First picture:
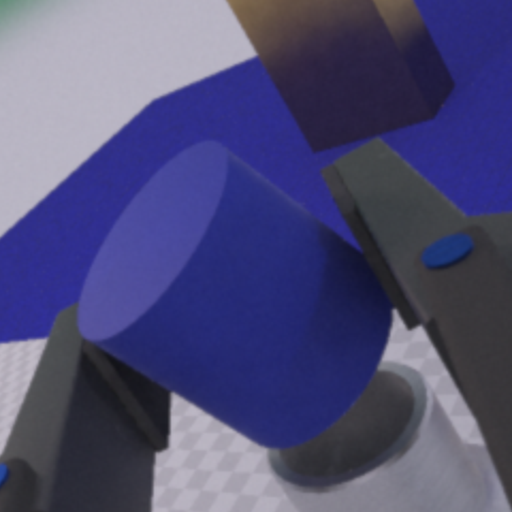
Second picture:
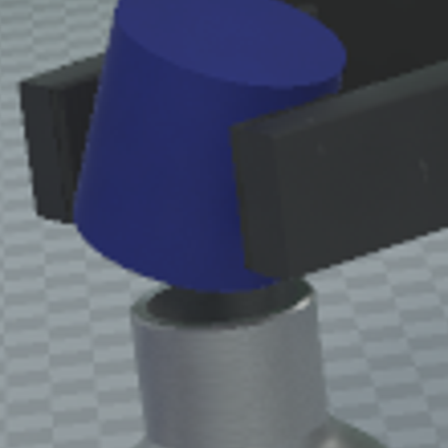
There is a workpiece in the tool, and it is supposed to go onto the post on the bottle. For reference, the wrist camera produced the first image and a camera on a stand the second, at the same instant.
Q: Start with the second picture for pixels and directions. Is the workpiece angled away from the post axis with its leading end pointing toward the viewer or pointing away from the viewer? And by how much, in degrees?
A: 10° away
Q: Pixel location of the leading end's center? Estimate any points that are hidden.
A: [184, 237]
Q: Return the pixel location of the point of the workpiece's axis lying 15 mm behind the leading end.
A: [207, 135]
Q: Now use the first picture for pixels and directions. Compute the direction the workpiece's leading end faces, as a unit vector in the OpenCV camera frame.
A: [0.77, 0.54, 0.32]
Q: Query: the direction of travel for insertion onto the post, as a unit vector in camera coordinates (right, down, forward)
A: [0.53, 0.80, 0.28]
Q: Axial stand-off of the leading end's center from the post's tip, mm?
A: 9.7 mm
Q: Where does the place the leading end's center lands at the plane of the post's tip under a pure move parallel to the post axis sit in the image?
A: [341, 400]
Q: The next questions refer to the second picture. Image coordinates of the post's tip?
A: [221, 297]
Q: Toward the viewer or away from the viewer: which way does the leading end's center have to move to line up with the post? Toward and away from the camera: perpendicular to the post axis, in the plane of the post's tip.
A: Away
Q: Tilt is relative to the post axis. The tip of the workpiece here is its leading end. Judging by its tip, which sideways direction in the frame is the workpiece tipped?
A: Left
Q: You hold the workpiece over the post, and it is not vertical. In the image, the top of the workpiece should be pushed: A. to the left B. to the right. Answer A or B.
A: A
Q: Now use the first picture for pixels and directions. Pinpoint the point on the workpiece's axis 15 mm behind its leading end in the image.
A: [231, 294]
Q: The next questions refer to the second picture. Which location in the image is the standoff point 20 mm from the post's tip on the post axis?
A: [204, 153]
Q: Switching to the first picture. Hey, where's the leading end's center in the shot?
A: [310, 349]
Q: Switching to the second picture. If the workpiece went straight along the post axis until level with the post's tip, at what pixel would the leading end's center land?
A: [193, 306]
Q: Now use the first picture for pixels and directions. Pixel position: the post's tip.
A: [344, 420]
